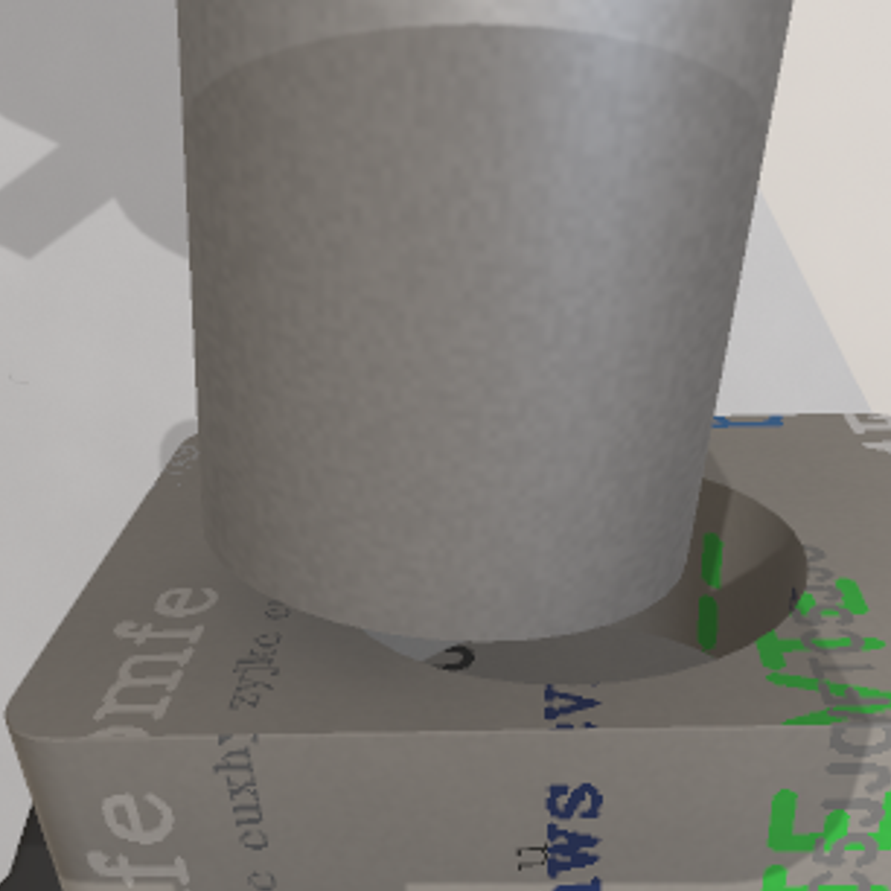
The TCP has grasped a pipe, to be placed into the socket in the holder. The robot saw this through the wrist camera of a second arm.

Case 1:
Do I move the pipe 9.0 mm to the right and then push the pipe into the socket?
No. Tilt the pipe's back end 7.3° to the left, pivoting on its tip. Then make that move, and slide it straight in.
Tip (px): (449, 521)
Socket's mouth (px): (567, 553)
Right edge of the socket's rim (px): (801, 544)
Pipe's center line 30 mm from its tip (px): (480, 83)
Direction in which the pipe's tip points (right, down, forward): [-0.10, 0.85, 0.52]
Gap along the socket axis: 3.0 mm
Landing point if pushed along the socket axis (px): (452, 557)
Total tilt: 7.6°
